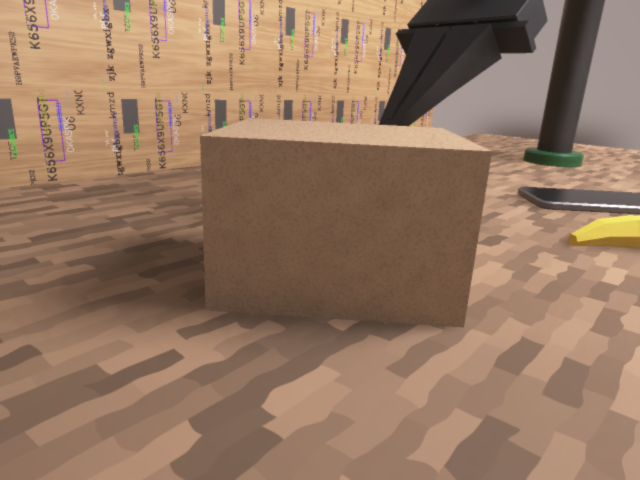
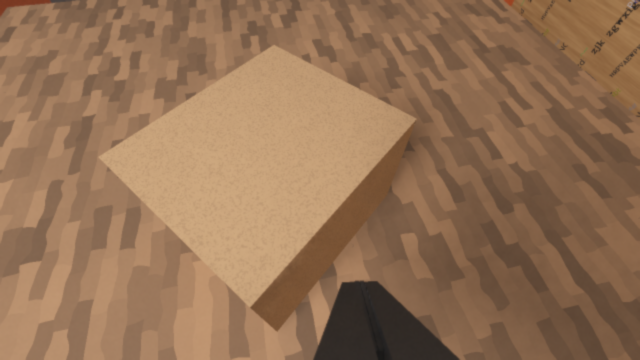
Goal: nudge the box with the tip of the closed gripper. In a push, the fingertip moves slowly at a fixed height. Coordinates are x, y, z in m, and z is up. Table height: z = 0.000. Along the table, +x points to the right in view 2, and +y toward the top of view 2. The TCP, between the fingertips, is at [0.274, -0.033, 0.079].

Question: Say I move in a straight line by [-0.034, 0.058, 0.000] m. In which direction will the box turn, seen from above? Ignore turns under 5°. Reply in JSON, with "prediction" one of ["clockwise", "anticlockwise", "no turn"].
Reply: {"prediction": "no turn"}

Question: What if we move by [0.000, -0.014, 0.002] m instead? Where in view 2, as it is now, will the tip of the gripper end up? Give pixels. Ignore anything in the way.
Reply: [362, 325]

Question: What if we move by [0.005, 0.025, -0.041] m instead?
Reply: [355, 259]

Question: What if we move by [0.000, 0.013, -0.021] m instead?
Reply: [352, 270]

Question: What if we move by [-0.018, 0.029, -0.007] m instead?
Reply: [315, 228]

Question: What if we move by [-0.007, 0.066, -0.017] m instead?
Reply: [335, 177]

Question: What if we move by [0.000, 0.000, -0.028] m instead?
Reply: [352, 301]
